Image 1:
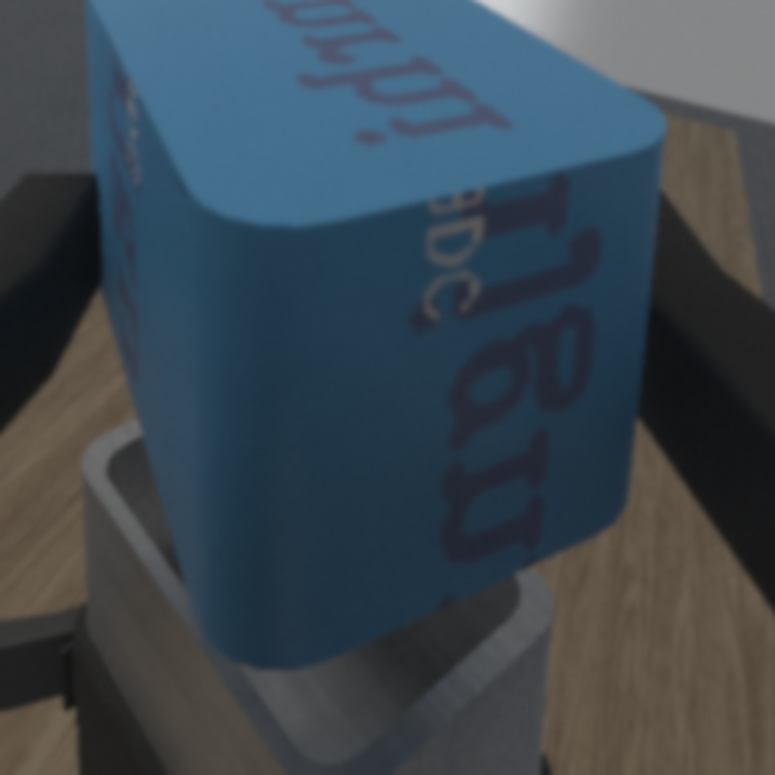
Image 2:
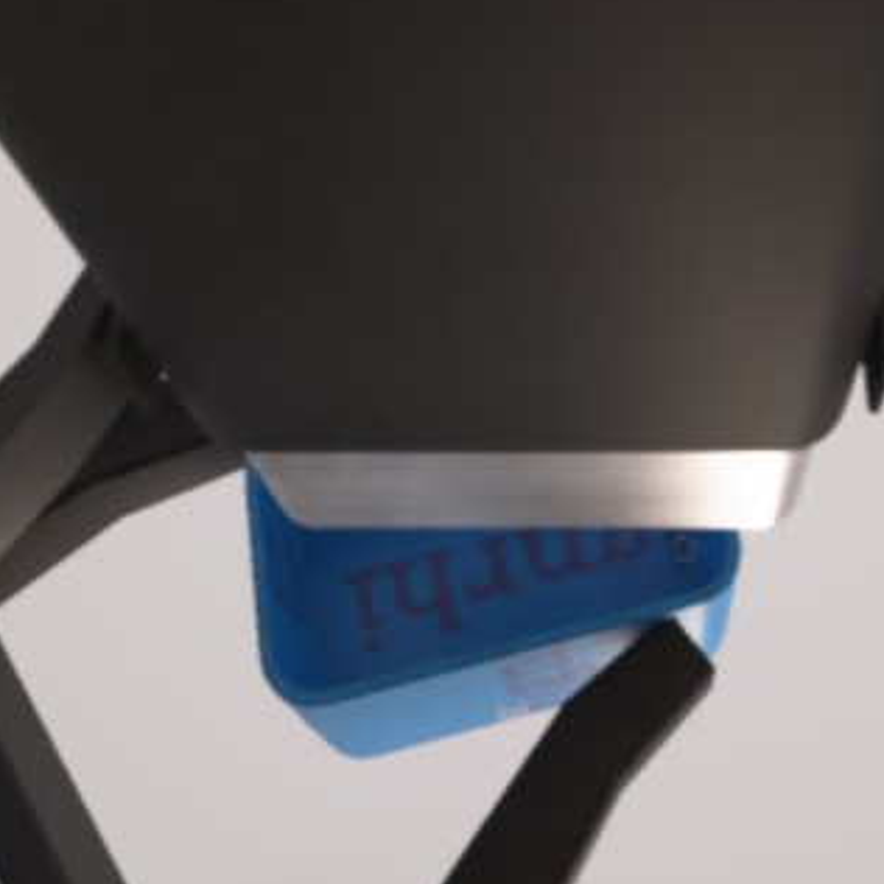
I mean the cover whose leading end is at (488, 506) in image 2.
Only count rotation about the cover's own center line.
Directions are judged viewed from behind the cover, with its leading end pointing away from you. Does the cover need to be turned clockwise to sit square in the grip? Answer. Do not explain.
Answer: Yes
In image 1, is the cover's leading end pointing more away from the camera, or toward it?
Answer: Away
